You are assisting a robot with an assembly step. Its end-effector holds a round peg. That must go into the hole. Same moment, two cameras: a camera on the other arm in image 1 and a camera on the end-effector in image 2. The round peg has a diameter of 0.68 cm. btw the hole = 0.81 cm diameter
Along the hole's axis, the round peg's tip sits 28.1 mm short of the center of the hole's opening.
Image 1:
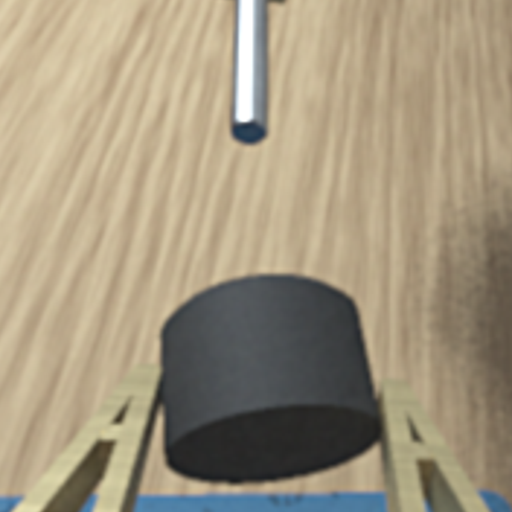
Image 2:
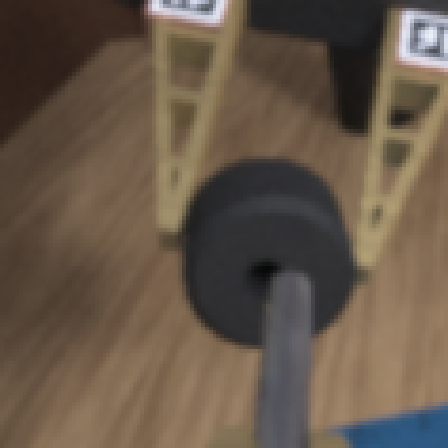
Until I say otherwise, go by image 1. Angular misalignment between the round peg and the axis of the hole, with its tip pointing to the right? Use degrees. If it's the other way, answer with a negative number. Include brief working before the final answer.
Tip at (249, 133)
30 mm back along its center line: (251, 17)
If it were straight, that would be at (233, 16)
The difference has a component of 17.6 px to the right
At about 5.18 px/mm, that's 17.6 / 5.18 = 3.4 mm
Its back end leans asin(3.4 / 30) = 7° that way, so its tip points to the left
Answer: -7

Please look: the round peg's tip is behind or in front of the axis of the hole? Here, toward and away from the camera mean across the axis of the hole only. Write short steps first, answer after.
Image 1: tip at (249, 133), hole at (266, 317)
Image 2: tip at (290, 289), hole at (265, 280)
Let g be the gap along the axis, d the offset away from image 1's camera, and s the offset to the right in image 1
s ≈ 1.1 mm
In image 1 it looks 31.0 mm out along the axis: 0.89 g - 0.46 d = 31.0
In image 2 it looks 2.0 mm out along the axis: 0.47 g + 0.83 d - 0.31 s = 2.0
Solving: g = 28.1 mm, d = -13.1 mm
Answer: In front
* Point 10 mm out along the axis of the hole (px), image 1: (260, 265)
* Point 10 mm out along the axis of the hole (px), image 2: (268, 307)
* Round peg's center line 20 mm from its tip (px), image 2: (285, 359)
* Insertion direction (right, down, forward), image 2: [-0.14, -0.42, 0.90]
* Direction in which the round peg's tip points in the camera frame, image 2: [-0.02, -0.42, 0.91]
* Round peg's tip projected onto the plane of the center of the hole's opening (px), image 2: (276, 214)
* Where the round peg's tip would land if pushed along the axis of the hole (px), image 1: (268, 275)

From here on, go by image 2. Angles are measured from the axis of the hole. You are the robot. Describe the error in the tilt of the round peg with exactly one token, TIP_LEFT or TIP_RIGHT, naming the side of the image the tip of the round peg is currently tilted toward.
TIP_RIGHT

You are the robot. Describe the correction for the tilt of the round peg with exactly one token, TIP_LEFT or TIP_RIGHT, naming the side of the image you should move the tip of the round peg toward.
TIP_LEFT
